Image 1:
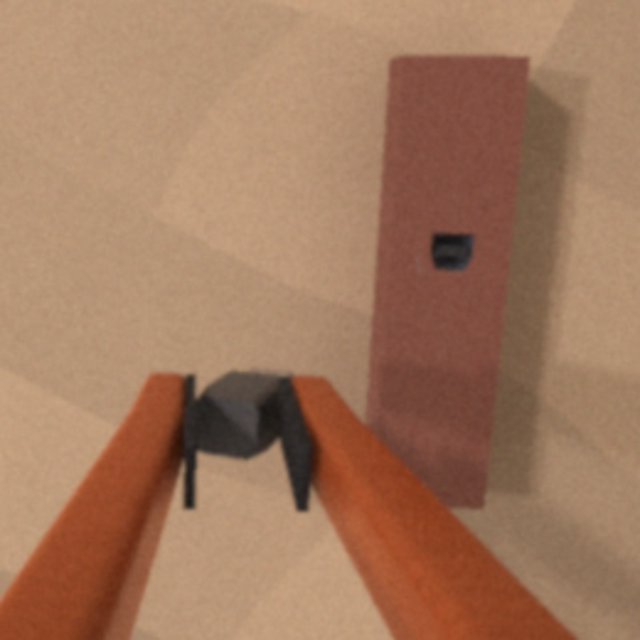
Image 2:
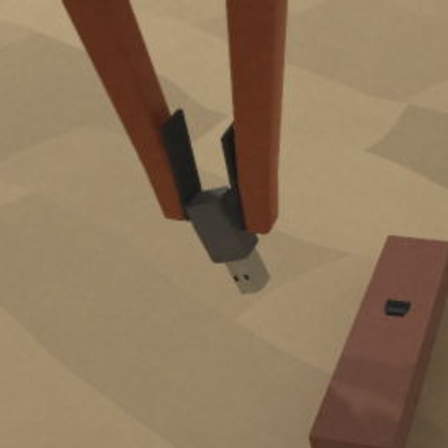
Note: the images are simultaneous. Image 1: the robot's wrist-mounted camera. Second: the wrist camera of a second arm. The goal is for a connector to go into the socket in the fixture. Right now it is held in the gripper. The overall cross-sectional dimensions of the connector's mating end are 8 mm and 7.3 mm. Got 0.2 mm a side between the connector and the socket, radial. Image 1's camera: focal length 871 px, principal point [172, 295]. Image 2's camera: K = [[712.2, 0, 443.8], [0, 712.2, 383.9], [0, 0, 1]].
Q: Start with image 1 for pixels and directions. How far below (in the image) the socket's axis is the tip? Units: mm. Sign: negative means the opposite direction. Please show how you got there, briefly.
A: Tip at [273, 387], socket at [451, 251]
Gap along the axis ≈ 23.3 mm
Pushed straight in, it lands at [270, 352]
Its miss has a component of 104.5 px down in the image
Scale that way ≈ 4.62 px/mm
Offset = 104.5 / 4.62 = 22.6 mm
Answer: 22.6

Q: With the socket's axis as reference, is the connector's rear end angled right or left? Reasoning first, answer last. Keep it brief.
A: Tip at [273, 387]
20 mm back along its center line: [242, 413]
If it were straight, that would be at [276, 426]
The difference has a component of 33.8 px left
At about 5.98 px/mm, that's 33.8 / 5.98 = 5.7 mm
Its rear end leans asin(5.7 / 20) = 17° that way, so its tip points right
Answer: Left

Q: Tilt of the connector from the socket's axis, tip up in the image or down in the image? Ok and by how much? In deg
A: Down, 5°

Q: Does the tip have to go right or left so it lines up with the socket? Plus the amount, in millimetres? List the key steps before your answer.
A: Tip at [273, 387], socket at [451, 251]
Gap along the axis ≈ 23.3 mm
Pushed straight in, it lands at [270, 352]
Its miss has a component of 175.8 px left
Scale that way ≈ 4.81 px/mm
Offset = 175.8 / 4.81 = 36.5 mm
Answer: Right, 36.5 mm
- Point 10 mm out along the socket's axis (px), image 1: [463, 260]
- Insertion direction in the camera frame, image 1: [0.09, -0.22, 0.97]
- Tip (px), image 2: [254, 286]
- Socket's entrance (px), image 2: [396, 308]
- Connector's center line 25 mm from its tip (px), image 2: [215, 211]
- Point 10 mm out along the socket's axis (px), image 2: [395, 285]
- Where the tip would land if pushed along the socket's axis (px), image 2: [269, 342]
